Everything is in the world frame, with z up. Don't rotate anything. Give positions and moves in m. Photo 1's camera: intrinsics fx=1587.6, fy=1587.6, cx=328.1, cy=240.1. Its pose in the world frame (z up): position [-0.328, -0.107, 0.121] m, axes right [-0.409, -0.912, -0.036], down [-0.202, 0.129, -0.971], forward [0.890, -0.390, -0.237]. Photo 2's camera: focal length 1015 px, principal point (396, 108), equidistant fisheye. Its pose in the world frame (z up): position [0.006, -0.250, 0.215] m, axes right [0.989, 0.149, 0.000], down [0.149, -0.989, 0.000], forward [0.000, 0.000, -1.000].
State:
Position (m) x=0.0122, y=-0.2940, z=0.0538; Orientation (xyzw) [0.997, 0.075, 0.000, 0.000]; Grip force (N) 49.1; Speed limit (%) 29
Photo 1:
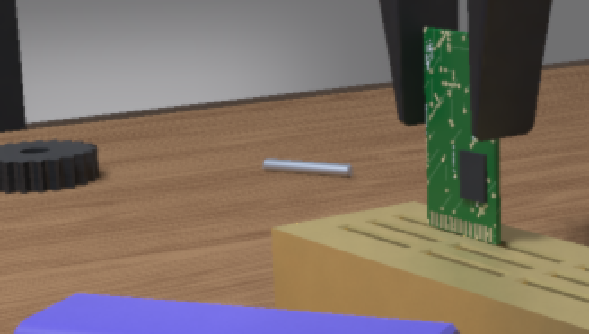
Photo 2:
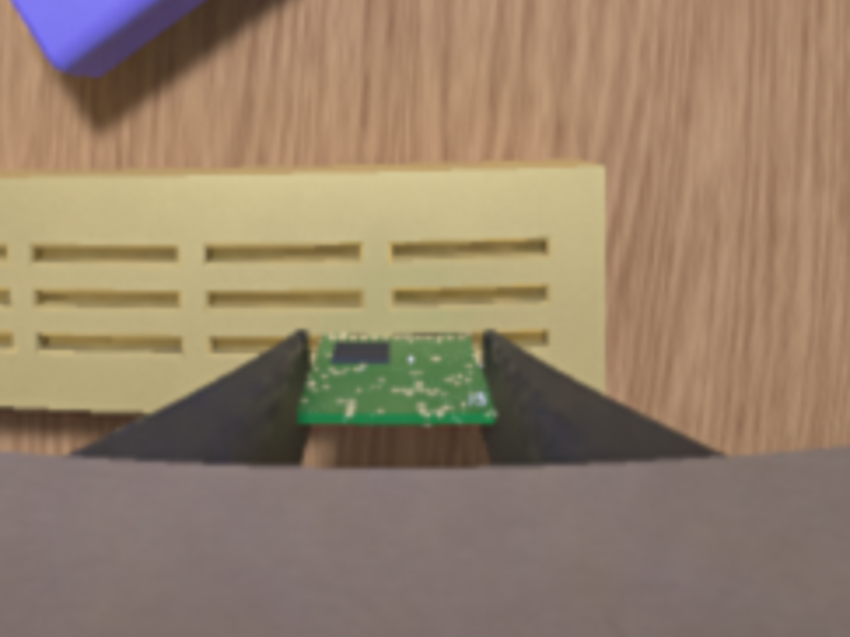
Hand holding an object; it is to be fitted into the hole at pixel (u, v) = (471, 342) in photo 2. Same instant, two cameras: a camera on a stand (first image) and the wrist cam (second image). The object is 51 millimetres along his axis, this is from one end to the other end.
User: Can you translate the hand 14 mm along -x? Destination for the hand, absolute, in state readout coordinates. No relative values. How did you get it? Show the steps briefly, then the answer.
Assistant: Now at x=0.0122, y=-0.2940, z=0.0538
Move by x=-0.0140, y=0.0000, z=0.0000
x: 0.0122 - 0.0140 = -0.0018
y: -0.2940 + 0.0000 = -0.2940
z: 0.0538 + 0.0000 = 0.0538
Answer: x=-0.0018, y=-0.2940, z=0.0538
